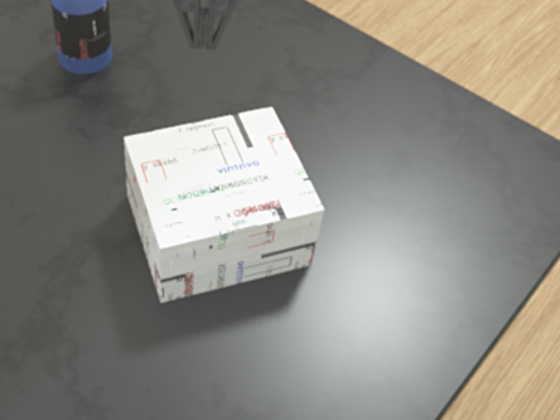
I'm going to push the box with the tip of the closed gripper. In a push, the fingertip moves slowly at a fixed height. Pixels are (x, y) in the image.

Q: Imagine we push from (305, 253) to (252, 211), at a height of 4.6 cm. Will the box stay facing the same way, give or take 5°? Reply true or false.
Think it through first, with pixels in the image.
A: In the image, it goes mostly left.
The center of mass is at (218, 201). Projected to the push's height, it's at (219, 184).
The push's line passes through the center of mass.
Pushing left, through the center of mass, slides it with almost no turn.
Answer: true
